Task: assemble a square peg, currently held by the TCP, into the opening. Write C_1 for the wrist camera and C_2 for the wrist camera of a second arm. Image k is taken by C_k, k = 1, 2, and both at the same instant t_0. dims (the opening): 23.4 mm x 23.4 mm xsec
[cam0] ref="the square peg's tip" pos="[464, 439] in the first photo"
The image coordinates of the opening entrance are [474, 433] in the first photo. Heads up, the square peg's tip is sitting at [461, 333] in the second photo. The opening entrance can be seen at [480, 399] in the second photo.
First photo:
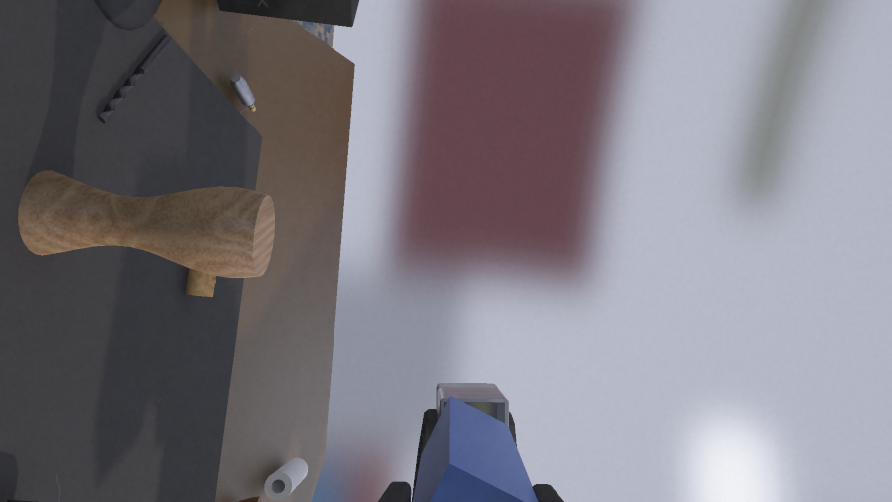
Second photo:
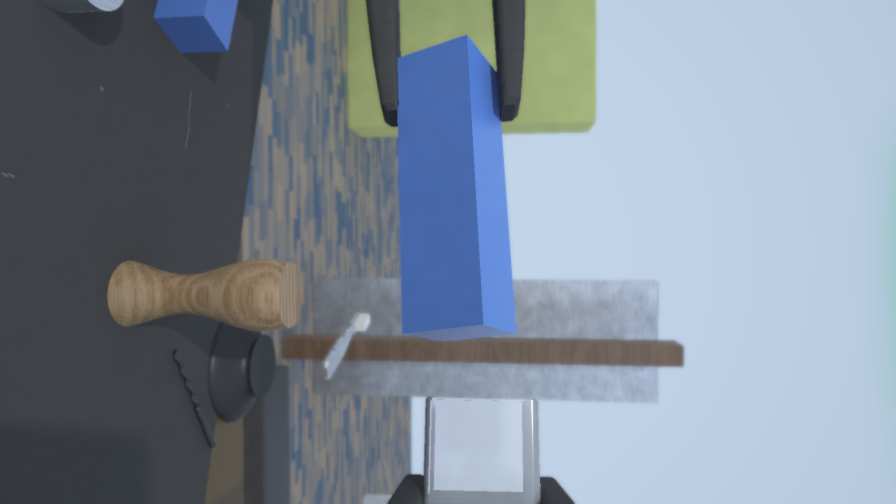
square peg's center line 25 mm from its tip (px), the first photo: [466, 460]
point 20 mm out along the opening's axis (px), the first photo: [479, 447]
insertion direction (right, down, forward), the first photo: [-0.05, 0.06, 1.00]
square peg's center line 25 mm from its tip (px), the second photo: [456, 242]
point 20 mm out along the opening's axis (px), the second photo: [480, 320]
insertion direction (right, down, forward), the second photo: [-0.02, 0.96, -0.27]
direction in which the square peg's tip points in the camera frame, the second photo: [0.04, 0.96, -0.26]
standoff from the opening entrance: 16.7 mm
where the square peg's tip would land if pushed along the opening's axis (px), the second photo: [460, 399]
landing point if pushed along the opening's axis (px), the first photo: [461, 428]

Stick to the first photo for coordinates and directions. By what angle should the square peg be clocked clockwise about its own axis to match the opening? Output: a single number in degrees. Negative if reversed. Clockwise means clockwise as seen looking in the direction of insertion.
-26

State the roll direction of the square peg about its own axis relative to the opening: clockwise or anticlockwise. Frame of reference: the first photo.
clockwise

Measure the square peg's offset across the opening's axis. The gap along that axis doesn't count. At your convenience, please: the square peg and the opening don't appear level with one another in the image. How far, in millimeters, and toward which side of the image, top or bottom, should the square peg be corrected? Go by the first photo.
Toward the bottom, 2.0 mm

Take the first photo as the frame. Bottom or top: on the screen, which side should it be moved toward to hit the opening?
bottom

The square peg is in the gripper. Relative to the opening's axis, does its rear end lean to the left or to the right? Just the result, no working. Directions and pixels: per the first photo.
left

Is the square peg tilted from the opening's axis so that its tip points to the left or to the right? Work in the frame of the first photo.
right

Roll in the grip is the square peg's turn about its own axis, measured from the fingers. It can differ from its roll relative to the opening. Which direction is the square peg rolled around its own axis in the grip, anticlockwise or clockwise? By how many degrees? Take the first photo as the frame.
26° clockwise

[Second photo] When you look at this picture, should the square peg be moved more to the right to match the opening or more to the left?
right

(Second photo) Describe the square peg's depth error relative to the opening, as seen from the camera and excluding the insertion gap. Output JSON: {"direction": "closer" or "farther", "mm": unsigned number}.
{"direction": "farther", "mm": 1.8}

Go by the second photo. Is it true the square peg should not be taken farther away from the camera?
Yes
